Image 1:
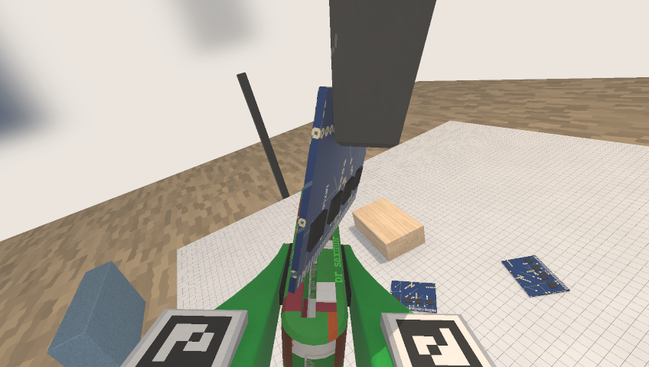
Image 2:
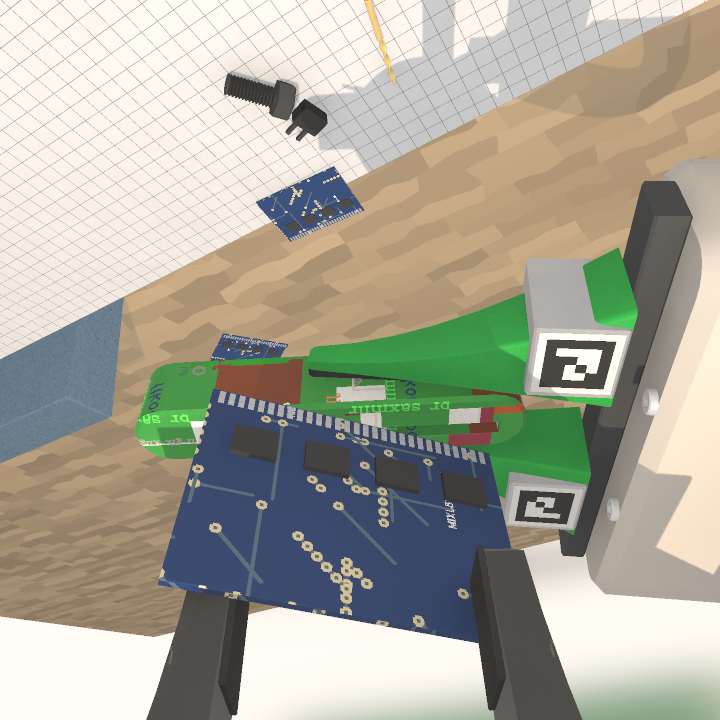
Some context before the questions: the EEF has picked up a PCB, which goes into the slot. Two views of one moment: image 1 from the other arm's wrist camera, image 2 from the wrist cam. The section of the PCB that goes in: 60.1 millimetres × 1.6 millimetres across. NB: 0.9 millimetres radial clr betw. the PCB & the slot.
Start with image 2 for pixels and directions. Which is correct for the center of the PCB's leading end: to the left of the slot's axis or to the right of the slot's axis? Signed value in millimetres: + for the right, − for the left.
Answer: -0.4
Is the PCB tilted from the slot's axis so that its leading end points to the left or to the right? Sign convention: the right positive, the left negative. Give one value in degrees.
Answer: +1
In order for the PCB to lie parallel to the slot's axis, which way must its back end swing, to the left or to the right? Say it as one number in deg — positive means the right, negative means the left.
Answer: +1
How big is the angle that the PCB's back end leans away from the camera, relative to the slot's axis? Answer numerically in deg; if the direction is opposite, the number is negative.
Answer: -7
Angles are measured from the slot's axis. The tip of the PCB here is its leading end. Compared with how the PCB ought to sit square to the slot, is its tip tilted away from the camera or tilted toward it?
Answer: Away from the camera
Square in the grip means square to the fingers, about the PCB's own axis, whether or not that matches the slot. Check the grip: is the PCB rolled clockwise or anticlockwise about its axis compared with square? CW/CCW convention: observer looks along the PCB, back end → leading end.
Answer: Clockwise
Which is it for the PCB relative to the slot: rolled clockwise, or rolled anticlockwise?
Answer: Clockwise
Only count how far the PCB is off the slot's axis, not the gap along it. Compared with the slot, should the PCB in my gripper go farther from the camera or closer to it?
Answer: It should go farther from the camera.
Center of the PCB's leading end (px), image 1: (331, 231)
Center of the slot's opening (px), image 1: (312, 238)
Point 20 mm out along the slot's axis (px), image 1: (313, 183)
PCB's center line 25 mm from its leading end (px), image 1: (346, 161)
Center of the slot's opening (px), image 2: (357, 434)
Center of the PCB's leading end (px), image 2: (355, 424)
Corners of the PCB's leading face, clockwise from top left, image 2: (218, 388), (484, 451), (481, 457), (216, 394)
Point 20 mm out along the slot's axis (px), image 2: (358, 511)
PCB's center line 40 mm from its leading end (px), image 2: (355, 586)
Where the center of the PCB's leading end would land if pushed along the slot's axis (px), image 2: (354, 415)
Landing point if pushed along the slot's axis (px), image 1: (331, 238)
